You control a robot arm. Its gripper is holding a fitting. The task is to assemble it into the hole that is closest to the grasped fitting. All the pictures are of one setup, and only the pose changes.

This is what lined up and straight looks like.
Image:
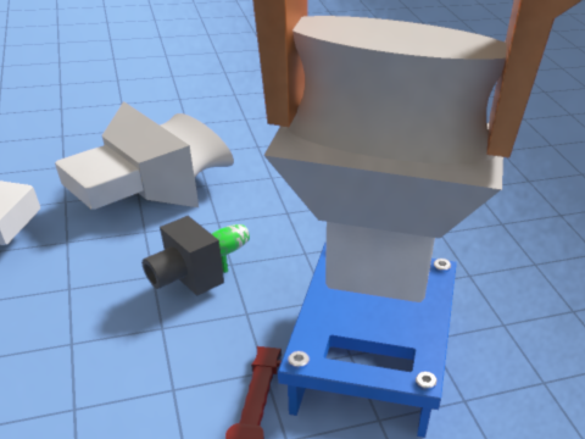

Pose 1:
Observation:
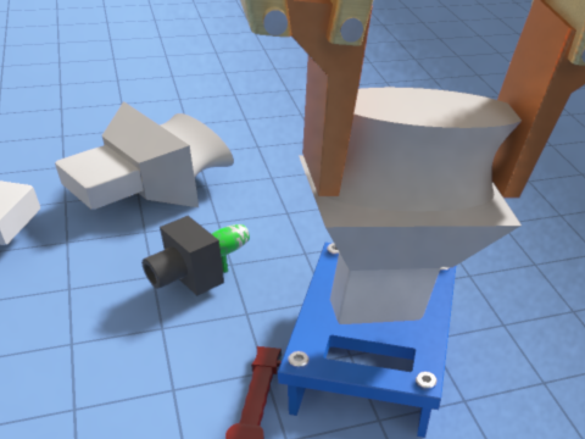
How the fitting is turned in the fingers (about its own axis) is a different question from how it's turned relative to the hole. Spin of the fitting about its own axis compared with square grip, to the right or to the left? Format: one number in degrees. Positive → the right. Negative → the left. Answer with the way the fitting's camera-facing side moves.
0.0
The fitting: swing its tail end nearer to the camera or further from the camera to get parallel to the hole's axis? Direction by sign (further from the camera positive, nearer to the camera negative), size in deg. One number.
0.8
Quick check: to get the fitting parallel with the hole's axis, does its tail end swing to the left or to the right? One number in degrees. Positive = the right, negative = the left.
-7.4
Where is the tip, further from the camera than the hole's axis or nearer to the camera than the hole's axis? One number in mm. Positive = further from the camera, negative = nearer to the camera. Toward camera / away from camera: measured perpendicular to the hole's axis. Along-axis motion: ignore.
8

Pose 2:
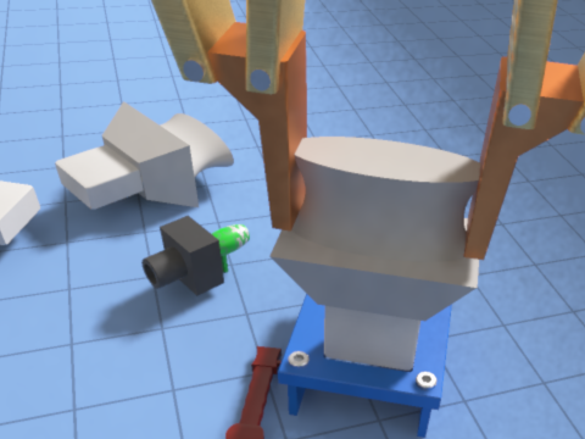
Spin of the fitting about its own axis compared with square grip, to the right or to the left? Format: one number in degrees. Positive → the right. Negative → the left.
0.0
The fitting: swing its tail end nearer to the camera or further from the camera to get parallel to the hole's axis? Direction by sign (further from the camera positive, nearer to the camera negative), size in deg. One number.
-0.3
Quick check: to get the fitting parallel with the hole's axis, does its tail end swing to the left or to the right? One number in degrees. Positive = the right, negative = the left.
0.2
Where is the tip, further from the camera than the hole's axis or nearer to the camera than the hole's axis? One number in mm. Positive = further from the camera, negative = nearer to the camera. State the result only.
0
